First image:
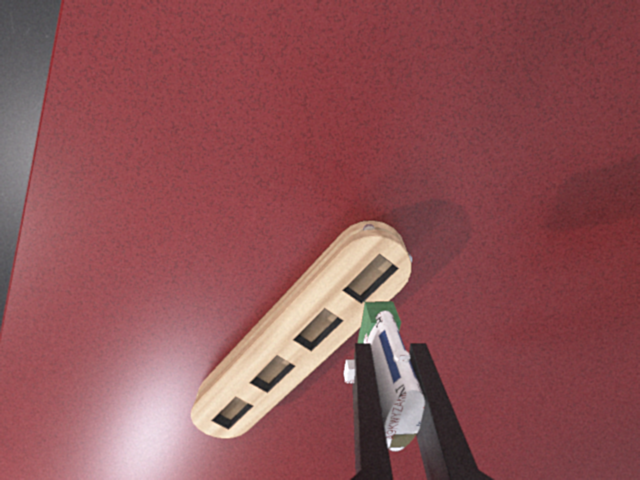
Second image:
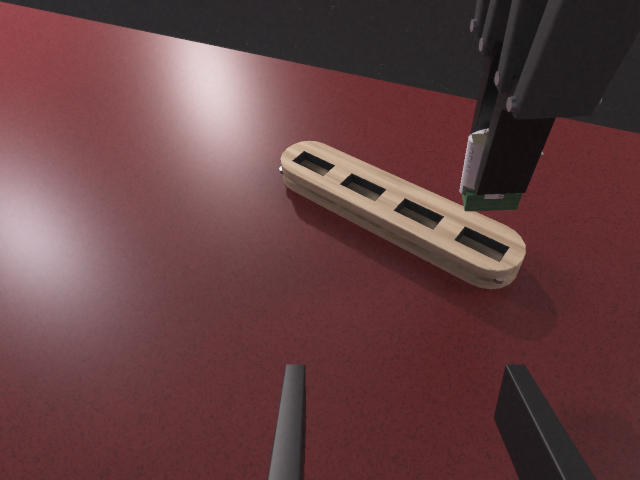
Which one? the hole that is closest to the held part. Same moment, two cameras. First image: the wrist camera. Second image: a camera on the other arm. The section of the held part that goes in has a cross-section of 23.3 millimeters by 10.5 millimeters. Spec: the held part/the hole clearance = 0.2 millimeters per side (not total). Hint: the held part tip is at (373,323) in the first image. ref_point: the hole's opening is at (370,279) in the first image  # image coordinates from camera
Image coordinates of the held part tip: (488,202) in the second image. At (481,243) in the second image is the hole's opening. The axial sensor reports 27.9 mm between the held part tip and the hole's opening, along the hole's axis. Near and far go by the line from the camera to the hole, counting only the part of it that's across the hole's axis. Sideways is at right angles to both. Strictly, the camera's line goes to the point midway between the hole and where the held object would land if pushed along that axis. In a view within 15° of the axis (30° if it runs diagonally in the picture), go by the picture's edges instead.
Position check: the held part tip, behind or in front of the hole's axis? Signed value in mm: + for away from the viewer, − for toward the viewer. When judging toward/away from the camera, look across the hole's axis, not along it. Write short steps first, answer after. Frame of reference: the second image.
The second image: leading end at (488,202), hole at (481,243)
The first image: leading end at (373,323), hole at (370,279)
Let g be the gap along the axis, d the offset away from the second image's camera, and s the offset to the right in the second image
s ≈ -2.5 mm
In the second image it looks 19.3 mm out along the axis: 0.67 g + 0.74 d + 0.01 s = 19.3
In the first image it looks 16.6 mm out along the axis: 0.55 g - 0.51 d - 0.66 s = 16.6
Solving: g = 27.9 mm, d = 0.8 mm
Answer: 0.8
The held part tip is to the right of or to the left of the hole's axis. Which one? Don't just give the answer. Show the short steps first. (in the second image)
Leading end at (488,202), hole at (481,243)
Gap along the axis ≈ 27.9 mm
Pushed straight in, it lands at (477,241)
Its miss has a component of 5.1 px to the left
Scale that way ≈ 2.07 px/mm
Offset = 5.1 / 2.07 = 2.5 mm
Answer: Left
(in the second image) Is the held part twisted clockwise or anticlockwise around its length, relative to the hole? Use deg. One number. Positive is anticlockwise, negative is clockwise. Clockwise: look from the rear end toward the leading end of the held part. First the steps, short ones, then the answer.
Across its leading end, its midline runs from (464,203) to (513,201)
Matched to the hole, that would run from (466,192) to (511,212)
So it's rolled about 35° anticlockwise
Answer: 35
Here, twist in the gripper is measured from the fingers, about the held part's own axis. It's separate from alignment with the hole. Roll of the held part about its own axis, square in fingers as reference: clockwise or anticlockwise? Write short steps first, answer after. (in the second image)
Across its leading end, its midline runs from (464,203) to (513,201)
Square in the fingers, that would run from (464,204) to (512,199)
So it's rolled about 4° clockwise
Answer: Clockwise
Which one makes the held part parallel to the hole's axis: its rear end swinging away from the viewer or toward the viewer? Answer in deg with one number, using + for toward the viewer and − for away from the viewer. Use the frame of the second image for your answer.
-7
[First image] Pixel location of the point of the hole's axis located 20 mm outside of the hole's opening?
(375,307)
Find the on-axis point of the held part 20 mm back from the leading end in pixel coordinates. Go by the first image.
(386,365)
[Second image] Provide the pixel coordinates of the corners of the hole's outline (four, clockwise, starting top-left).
(465,227), (508,247), (499,261), (455,239)
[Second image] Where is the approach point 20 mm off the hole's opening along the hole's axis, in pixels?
(490,216)
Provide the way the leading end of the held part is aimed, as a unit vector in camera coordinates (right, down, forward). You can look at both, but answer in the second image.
[0.13, 0.57, 0.81]
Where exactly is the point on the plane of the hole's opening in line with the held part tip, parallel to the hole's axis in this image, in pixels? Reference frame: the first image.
(366,283)
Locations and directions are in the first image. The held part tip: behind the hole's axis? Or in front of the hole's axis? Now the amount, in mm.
1.6 mm behind
